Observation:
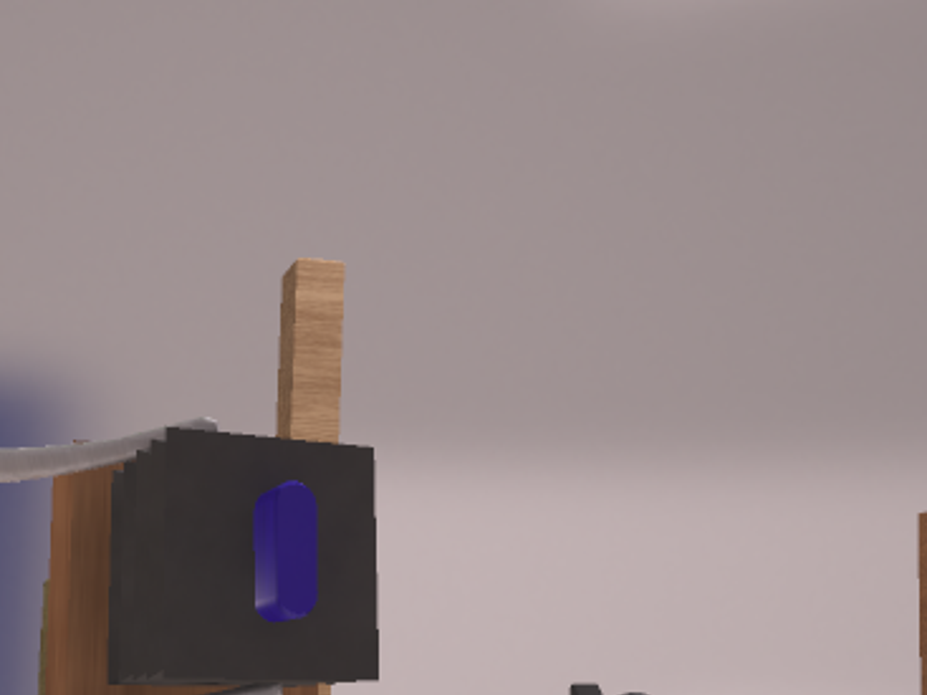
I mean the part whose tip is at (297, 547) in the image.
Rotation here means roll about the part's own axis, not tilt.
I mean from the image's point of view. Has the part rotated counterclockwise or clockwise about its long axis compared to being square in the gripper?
Clockwise
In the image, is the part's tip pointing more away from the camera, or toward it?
Toward
